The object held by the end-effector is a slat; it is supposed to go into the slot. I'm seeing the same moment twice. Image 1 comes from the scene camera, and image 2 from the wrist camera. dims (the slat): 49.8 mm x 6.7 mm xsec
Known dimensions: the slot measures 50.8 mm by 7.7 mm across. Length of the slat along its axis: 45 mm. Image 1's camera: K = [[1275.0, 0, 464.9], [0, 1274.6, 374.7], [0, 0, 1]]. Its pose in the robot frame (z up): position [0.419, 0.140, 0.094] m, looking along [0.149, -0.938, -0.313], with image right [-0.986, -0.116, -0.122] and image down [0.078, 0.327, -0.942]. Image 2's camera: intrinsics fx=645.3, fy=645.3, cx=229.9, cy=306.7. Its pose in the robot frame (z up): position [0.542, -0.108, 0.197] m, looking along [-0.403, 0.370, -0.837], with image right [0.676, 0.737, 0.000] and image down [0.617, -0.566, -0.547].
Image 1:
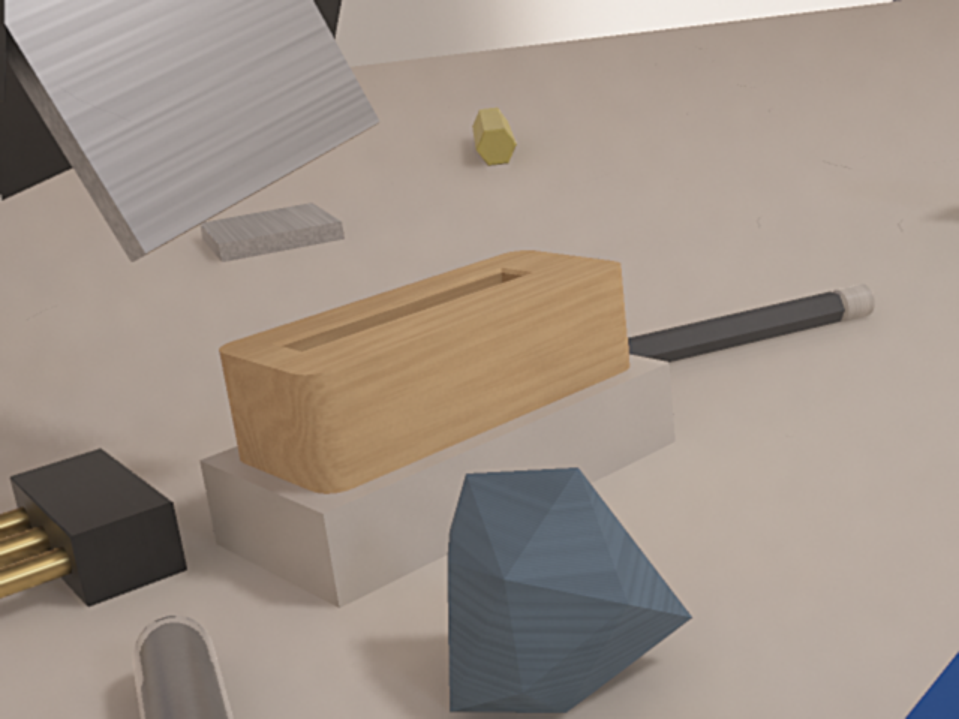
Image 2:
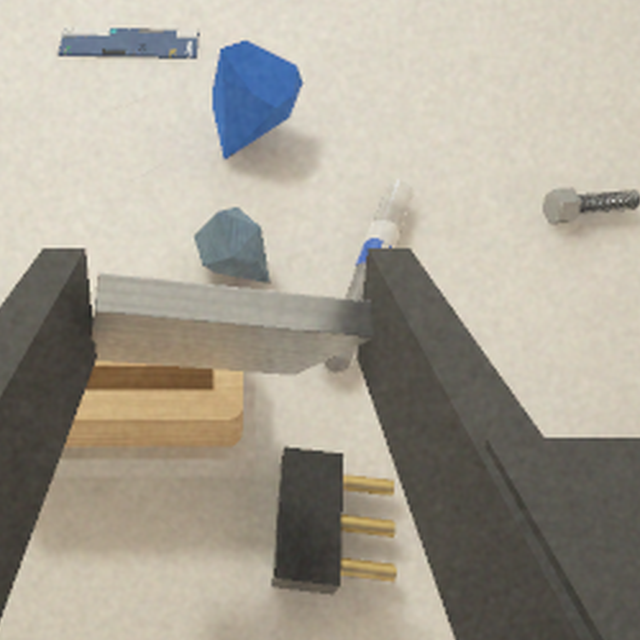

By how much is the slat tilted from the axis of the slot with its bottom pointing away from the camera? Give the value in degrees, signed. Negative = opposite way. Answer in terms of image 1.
-8

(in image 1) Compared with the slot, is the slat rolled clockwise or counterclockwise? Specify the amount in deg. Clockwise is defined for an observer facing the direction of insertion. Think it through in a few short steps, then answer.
Across its bottom, its midline runs from (139, 259) to (371, 128)
Matched to the slot, that would run from (139, 259) to (371, 128)
So it's rolled about 0°
Final answer: 0°

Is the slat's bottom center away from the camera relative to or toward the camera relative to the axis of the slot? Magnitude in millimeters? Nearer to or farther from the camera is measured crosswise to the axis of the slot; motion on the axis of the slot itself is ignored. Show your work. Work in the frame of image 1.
Image 1: bottom at (262, 189), slot at (409, 306)
Image 2: bottom at (195, 354), slot at (122, 376)
Let g be the gap along the axis, d the offset away from image 1's camera, and s the offset to the right in image 1
s ≈ -21.6 mm
In image 1 it looks 22.3 mm out along the axis: 0.97 g + 0.26 d + 0.01 s = 22.3
In image 2 it looks 17.9 mm across the axis (right is positive): -0.8 d - 0.6 s = 17.9
Solving: g = 24.9 mm, d = -6.2 mm
Final answer: 6.2 mm toward

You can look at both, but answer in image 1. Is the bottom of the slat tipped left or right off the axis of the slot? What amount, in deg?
21° right

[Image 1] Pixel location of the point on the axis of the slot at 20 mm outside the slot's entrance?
(394, 194)

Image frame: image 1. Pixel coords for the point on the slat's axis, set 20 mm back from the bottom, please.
(198, 80)

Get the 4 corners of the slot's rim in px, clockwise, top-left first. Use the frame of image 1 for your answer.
(277, 343), (500, 268), (528, 273), (303, 349)

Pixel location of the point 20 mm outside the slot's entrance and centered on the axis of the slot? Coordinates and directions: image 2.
(111, 340)

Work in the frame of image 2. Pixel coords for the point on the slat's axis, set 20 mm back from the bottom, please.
(212, 336)

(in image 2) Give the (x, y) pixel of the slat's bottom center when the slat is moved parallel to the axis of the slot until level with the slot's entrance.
(199, 398)

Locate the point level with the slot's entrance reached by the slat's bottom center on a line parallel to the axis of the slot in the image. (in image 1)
(287, 334)

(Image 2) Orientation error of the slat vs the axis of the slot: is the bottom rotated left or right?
left

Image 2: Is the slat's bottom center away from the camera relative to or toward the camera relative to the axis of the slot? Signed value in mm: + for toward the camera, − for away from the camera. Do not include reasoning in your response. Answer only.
11.6

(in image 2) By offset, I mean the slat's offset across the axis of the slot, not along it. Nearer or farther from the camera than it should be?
nearer
